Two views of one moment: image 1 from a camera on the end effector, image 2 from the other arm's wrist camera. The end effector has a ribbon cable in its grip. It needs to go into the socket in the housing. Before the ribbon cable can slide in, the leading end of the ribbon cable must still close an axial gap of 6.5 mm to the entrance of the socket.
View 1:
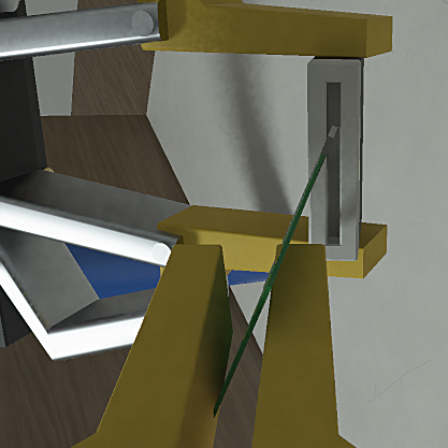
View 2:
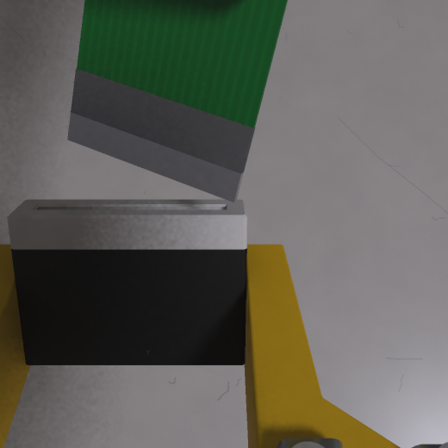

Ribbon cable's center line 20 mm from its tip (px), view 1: [277, 262]
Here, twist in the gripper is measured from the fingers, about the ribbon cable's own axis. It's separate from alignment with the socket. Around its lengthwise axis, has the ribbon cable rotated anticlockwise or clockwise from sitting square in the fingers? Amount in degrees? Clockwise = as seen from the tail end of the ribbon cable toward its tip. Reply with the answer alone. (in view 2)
22° clockwise
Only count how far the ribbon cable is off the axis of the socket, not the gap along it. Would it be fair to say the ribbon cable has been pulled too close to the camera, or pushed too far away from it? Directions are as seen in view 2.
pulled
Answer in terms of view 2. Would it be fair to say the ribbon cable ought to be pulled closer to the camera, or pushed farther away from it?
pushed
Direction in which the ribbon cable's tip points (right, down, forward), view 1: [0.16, -0.54, 0.83]
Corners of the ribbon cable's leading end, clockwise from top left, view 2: [68, 140], [72, 139], [234, 200], [232, 202]
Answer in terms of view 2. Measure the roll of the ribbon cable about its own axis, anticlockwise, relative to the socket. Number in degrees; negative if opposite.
-23
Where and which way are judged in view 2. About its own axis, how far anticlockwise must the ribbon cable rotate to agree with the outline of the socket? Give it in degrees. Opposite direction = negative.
23
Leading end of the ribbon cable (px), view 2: [148, 169]
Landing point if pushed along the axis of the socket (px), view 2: [150, 215]
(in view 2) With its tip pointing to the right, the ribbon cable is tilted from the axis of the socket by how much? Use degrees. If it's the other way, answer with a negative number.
-12
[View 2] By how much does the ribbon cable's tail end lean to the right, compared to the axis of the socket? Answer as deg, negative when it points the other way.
12
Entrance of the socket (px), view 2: [130, 206]
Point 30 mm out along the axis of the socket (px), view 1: [318, 217]
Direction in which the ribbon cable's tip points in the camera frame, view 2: [-0.22, 0.87, 0.43]
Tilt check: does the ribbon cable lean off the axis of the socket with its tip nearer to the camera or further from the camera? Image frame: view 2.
Further
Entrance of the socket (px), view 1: [333, 166]
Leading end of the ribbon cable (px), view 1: [305, 195]
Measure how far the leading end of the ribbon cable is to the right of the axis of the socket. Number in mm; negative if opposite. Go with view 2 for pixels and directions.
2.7
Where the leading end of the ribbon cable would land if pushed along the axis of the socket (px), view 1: [309, 185]
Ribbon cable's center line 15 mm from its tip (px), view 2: [169, 57]
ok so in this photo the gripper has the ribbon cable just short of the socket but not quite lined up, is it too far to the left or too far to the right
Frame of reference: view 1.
too far to the left
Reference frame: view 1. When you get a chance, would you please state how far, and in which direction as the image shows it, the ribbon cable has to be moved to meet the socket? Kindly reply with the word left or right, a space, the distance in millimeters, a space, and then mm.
right 4.1 mm
